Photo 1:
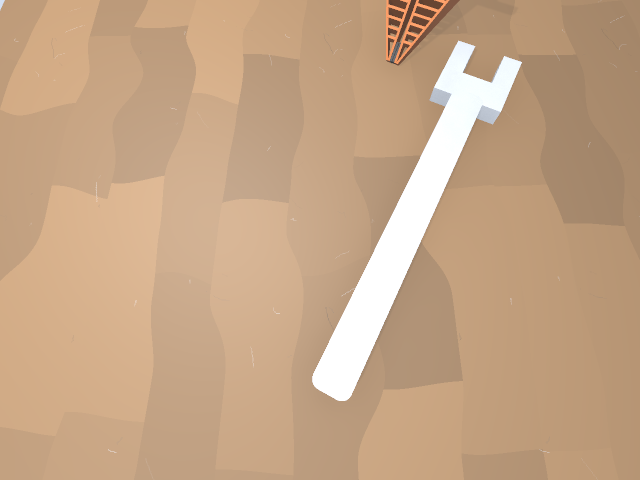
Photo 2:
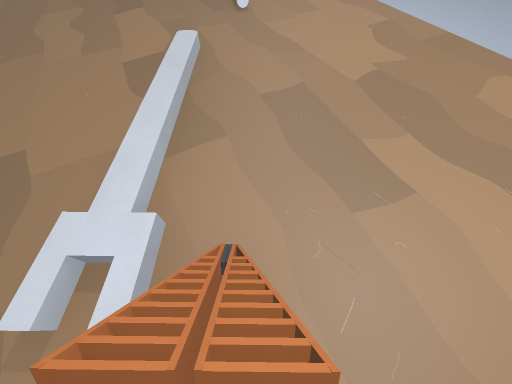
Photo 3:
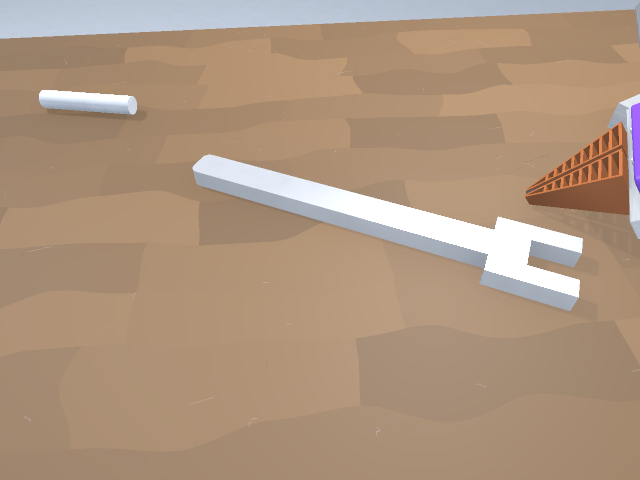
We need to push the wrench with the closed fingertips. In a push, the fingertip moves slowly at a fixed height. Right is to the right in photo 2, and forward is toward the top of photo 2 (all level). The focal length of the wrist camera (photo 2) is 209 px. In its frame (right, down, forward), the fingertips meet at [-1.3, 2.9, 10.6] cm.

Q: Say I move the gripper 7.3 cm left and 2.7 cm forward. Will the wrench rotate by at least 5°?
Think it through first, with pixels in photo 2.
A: The push goes from [229, 250] to [106, 203].
In photo 2, it goes mostly left.
The center of mass is at [152, 129].
The push's line passes below the center of mass.
Pushing left, below the center of mass, turns it clockwise.
Answer: Yes

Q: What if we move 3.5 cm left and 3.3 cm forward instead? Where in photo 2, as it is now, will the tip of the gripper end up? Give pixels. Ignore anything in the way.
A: [174, 193]
